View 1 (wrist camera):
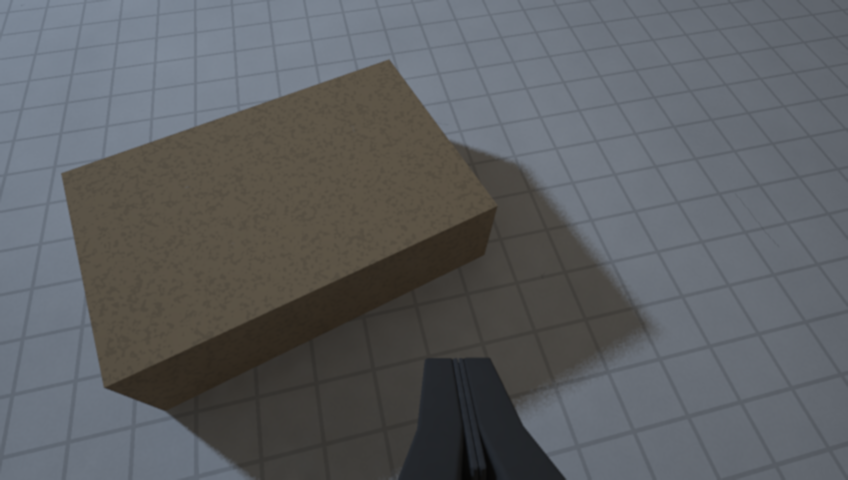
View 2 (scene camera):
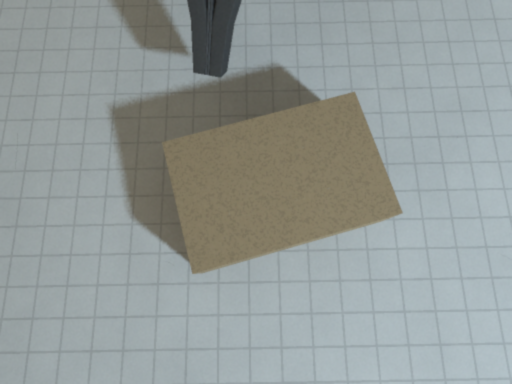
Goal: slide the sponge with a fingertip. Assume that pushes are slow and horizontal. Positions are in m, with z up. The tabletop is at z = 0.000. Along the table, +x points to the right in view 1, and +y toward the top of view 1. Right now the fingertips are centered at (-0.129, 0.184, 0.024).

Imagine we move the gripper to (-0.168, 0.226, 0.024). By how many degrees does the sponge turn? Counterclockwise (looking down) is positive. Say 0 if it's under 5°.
0
